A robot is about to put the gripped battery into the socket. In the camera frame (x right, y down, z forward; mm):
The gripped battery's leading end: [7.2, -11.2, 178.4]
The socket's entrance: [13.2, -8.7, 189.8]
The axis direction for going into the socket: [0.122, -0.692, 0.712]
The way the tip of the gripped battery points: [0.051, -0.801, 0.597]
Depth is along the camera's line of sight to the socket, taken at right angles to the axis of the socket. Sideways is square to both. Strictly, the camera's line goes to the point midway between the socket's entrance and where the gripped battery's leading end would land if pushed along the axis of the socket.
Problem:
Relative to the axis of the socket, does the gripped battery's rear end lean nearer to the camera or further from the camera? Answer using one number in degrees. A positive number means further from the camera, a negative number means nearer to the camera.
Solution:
9
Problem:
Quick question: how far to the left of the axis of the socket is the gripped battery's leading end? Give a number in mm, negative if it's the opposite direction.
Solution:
6
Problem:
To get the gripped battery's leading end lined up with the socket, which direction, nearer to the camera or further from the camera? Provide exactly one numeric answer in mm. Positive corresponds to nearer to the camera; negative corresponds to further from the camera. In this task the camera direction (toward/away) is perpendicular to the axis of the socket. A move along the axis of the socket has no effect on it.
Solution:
-9
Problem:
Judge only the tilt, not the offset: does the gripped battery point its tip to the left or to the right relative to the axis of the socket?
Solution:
Left
